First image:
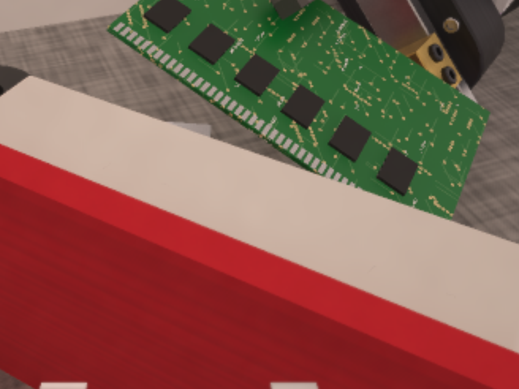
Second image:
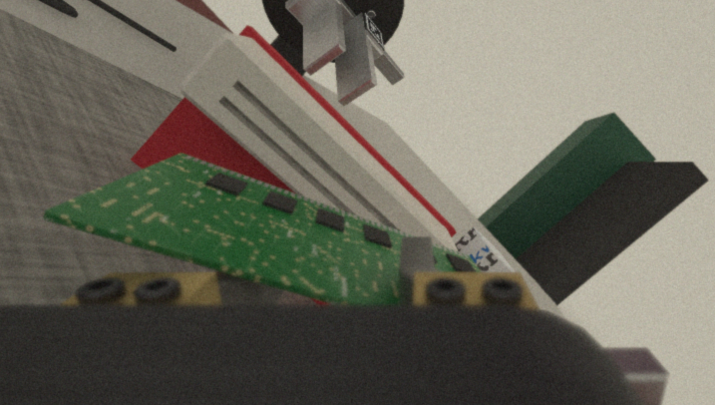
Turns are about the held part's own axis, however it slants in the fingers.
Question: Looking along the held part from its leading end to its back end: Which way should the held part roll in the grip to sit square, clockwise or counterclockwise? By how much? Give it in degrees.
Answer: 23.5° clockwise
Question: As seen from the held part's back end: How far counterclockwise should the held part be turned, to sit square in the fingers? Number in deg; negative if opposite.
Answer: 23.5
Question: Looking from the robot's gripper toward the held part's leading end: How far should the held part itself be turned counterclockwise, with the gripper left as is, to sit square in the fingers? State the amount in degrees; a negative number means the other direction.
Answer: 23.5
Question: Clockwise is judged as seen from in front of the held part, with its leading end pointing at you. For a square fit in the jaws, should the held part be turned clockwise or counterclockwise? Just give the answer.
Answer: clockwise
